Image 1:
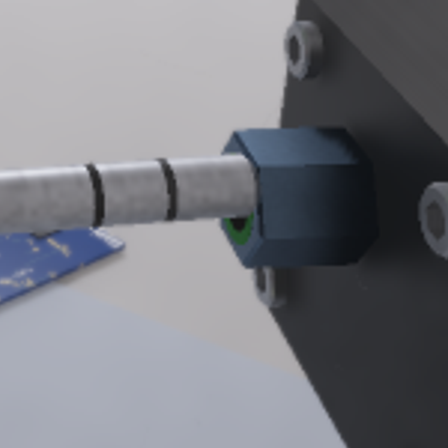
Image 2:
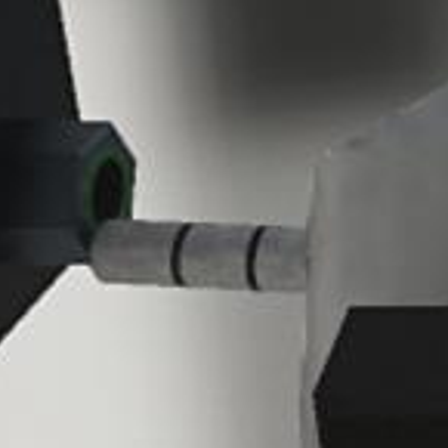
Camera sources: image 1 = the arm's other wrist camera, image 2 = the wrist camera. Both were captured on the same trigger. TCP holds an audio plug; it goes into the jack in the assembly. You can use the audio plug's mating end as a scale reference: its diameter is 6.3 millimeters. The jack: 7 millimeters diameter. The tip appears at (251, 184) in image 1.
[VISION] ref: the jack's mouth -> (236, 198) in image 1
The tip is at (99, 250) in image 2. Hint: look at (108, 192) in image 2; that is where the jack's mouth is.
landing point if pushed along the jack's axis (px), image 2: (96, 250)

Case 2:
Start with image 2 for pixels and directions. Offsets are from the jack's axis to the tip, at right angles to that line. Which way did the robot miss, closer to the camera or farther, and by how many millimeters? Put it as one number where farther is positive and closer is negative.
-1 mm

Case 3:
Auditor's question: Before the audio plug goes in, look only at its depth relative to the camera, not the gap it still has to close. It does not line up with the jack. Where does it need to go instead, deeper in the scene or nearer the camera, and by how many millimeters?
Deeper in the scene, 1 mm
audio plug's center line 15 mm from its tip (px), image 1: (109, 194)

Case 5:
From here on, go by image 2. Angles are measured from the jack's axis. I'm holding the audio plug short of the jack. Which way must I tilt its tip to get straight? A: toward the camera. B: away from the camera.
A
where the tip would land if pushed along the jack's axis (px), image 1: (254, 184)

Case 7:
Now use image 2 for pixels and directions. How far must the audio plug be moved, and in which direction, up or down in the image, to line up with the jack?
6 mm up
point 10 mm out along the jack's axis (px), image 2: (205, 193)
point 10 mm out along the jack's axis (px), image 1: (143, 201)
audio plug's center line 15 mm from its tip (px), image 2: (244, 257)

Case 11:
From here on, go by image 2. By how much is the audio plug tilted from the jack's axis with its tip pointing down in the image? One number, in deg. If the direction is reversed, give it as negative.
-2

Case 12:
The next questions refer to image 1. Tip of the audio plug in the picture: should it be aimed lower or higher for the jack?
lower

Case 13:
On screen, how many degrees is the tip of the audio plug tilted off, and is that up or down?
2°, up

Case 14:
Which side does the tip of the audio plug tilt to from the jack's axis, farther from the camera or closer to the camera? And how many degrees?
3° farther

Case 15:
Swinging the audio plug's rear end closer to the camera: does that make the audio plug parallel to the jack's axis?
no

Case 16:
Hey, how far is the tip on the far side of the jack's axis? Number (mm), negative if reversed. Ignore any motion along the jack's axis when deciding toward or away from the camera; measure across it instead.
-6

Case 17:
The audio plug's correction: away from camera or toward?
Away from the camera.
